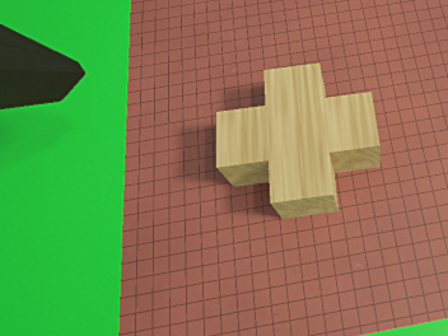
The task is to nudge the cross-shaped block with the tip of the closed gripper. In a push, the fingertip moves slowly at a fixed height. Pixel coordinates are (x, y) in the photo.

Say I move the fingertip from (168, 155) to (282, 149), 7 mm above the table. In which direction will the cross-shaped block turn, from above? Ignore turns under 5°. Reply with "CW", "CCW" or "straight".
straight
